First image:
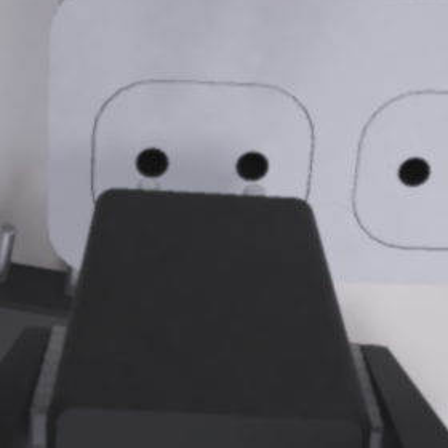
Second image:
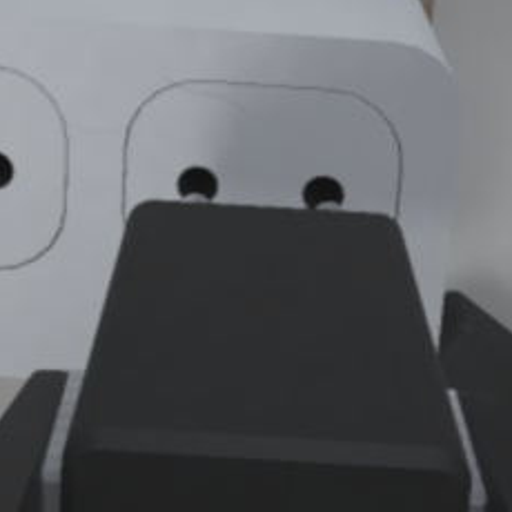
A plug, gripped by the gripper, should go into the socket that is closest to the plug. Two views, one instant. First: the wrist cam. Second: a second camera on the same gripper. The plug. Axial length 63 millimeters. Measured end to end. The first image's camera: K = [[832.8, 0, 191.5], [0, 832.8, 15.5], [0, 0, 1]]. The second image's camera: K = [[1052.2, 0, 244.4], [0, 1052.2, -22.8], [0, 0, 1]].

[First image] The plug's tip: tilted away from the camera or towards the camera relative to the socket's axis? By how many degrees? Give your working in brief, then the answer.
Tip at (201, 190)
50 mm back along its center line: (205, 386)
If it were straight, that would be at (221, 387)
The difference has a component of 1.9 px towards the camera
At about 6.84 px/mm, that's 1.9 / 6.84 = 0.3 mm
Its tail end leans asin(0.3 / 50) = 0° that way
=> 0°

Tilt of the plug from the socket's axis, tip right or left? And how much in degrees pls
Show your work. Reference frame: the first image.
Tip at (201, 190)
50 mm back along its center line: (205, 386)
If it were straight, that would be at (221, 387)
The difference has a component of 16.1 px left
At about 8.2 px/mm, that's 16.1 / 8.2 = 2.0 mm
Its tail end leans asin(2.0 / 50) = 2° that way, so its tip points right
=> Right, 2°
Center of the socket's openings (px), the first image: (202, 164)
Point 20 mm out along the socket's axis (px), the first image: (208, 219)
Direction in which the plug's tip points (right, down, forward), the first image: [0.00, -0.28, 0.96]
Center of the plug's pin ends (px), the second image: (261, 210)
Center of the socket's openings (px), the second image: (260, 190)
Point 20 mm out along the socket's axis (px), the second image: (254, 253)
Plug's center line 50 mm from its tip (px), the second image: (262, 437)
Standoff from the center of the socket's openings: 8.6 mm
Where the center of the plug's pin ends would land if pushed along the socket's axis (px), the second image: (264, 185)
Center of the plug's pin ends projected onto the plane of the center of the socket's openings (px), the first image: (199, 168)
